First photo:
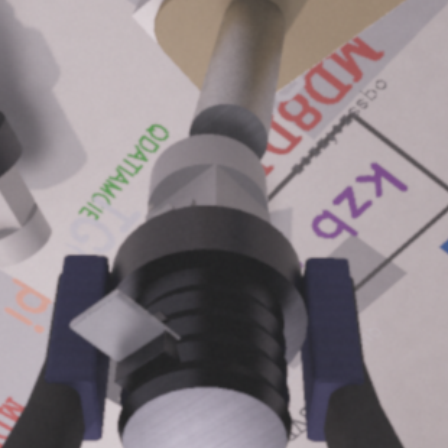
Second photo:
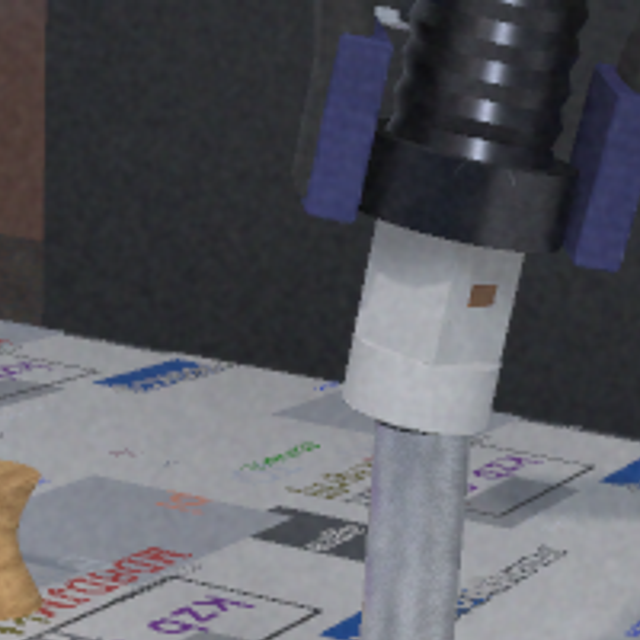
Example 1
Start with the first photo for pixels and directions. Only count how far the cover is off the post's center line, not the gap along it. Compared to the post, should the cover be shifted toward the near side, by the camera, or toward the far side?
Toward the near side, 8.0 mm.

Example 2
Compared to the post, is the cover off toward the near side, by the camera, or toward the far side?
Toward the far side, 8.0 mm.

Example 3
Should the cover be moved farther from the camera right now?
No

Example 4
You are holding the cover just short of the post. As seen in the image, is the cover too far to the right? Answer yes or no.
No

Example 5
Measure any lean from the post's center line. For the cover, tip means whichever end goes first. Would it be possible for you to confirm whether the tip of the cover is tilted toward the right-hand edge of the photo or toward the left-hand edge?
It is tilted toward the left-hand edge.

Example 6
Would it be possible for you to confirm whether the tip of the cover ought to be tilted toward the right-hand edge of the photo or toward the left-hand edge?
It ought to be tilted toward the right-hand edge.
